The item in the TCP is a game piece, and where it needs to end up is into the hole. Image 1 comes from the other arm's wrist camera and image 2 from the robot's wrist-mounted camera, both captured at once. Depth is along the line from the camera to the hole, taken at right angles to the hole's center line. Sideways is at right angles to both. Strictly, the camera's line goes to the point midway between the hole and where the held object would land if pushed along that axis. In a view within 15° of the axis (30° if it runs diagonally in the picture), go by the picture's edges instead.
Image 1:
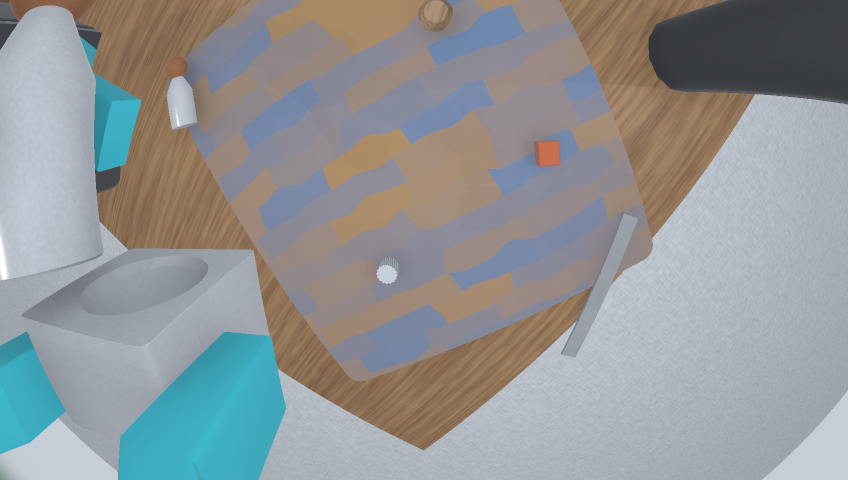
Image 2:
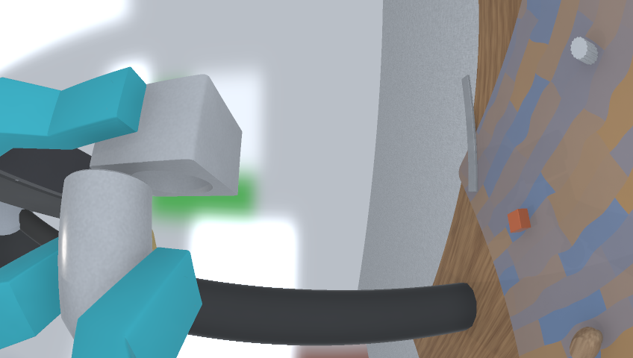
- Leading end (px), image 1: (46, 266)
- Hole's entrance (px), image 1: (142, 280)
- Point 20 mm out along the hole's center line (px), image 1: (121, 169)
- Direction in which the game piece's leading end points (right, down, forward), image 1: [0.06, 0.98, 0.17]
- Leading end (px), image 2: (108, 188)
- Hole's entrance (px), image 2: (171, 183)
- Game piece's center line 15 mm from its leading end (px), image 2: (105, 244)
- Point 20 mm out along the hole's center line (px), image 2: (166, 249)
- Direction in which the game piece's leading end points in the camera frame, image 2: [-0.17, -0.93, 0.34]
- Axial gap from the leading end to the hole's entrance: 6 mm
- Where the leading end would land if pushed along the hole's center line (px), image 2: (111, 167)
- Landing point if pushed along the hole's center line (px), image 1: (54, 296)
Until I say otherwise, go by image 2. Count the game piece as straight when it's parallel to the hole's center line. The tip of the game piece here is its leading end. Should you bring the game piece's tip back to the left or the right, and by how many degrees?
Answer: The right, 4°
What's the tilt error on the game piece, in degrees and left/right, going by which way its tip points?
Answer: 4° left
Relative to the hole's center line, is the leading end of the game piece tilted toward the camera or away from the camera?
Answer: Away
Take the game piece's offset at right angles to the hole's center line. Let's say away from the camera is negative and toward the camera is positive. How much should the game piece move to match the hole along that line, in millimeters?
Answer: -8 mm
